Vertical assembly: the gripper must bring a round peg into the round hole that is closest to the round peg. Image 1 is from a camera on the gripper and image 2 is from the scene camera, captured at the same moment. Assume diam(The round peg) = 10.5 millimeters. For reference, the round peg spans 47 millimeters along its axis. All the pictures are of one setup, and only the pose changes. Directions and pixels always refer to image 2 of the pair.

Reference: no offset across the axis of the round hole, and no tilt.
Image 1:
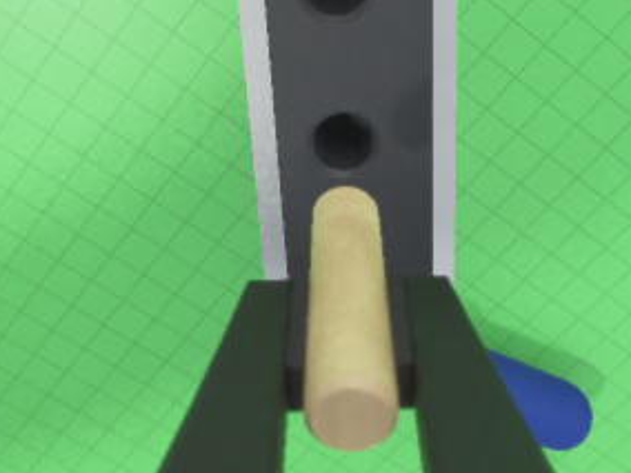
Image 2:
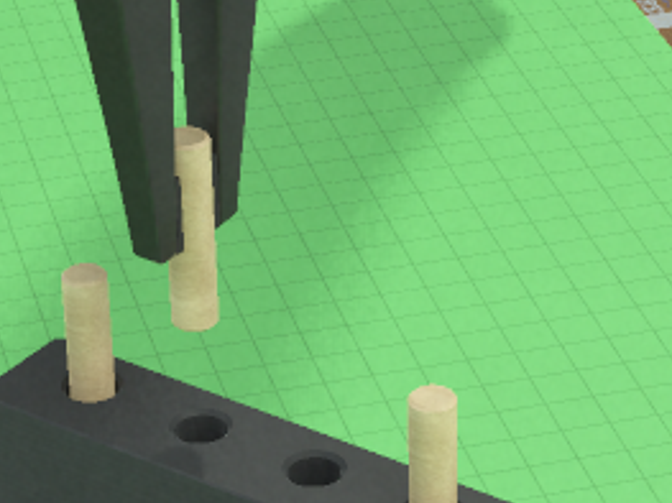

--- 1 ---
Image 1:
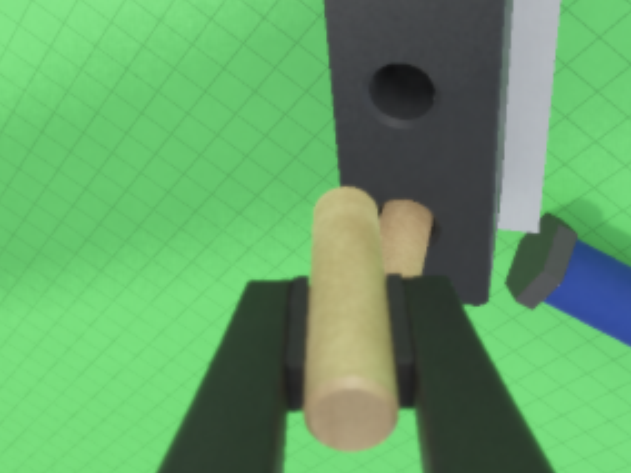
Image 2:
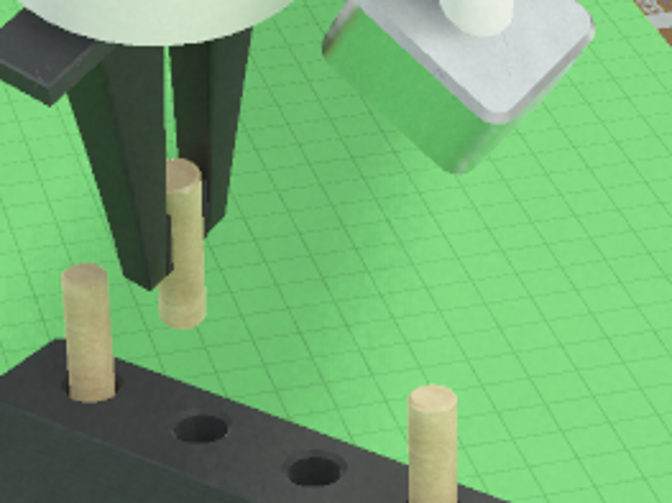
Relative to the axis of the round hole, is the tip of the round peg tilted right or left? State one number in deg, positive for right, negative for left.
-0.4
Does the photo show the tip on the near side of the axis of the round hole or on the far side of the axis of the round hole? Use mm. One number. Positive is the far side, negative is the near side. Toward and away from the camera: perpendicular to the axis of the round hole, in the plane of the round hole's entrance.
8.5
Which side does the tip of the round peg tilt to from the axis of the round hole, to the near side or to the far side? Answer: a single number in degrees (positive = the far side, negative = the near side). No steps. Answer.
19.0
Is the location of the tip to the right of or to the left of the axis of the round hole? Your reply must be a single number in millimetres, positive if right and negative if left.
-2.7
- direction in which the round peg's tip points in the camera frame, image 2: [-0.02, 0.63, 0.77]
